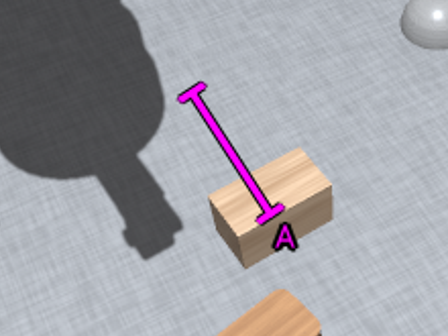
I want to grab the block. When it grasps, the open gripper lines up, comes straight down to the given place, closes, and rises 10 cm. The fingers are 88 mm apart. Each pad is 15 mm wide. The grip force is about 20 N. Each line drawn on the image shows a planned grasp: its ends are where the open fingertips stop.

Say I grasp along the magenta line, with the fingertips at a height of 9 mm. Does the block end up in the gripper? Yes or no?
No
